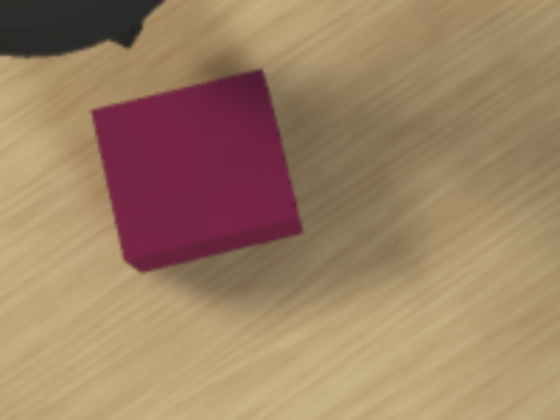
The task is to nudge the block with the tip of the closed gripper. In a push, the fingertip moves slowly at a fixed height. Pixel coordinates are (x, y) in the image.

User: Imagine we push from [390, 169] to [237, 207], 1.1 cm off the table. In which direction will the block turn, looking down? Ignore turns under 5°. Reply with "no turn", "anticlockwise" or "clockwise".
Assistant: clockwise
